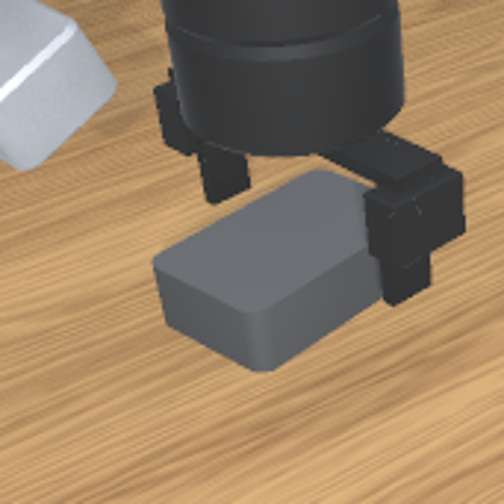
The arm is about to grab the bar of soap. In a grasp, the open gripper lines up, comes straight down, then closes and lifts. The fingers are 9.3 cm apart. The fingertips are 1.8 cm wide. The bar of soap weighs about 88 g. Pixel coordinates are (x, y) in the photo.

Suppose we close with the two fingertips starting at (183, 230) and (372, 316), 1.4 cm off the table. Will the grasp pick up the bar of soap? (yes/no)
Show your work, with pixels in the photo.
Way in: clear.
The fingers overlap it by 1.0 cm from their tips.
Width at the pads: 5.4 cm
Once gripped, the pads press on it head-on.
Weight: about 88 g
Center of mass: (292, 264), 0.9 cm horizontally from the middle of where it's gripped
The pads can hold that.
Answer: yes
